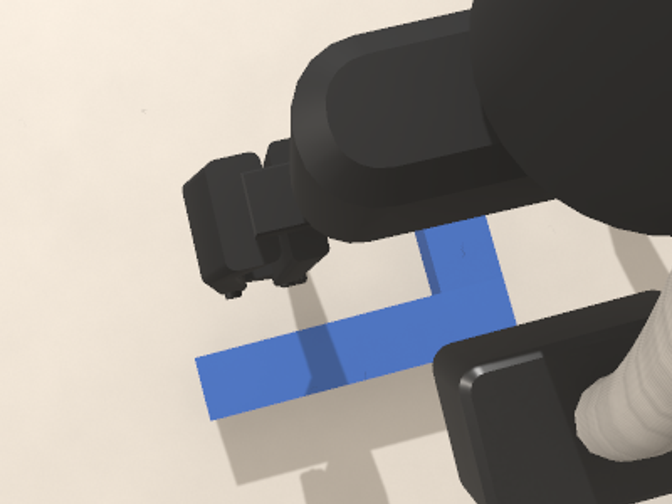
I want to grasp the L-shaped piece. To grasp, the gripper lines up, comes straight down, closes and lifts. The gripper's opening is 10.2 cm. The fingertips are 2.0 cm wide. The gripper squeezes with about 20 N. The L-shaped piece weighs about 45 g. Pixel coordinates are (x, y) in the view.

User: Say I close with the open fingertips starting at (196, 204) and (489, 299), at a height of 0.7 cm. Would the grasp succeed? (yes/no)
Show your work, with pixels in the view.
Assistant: Way in: a finger hits the L-shaped piece at (488, 326).
Answer: no
